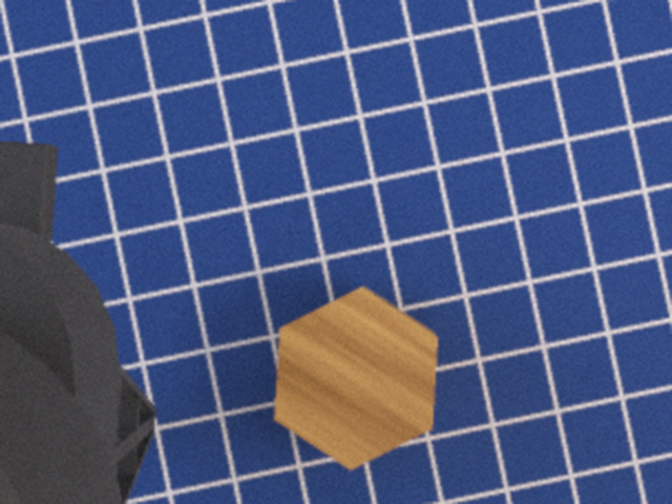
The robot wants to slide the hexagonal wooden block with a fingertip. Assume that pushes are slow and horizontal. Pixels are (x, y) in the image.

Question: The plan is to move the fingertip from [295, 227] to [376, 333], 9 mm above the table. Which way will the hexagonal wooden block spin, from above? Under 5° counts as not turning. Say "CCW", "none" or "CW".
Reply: CW
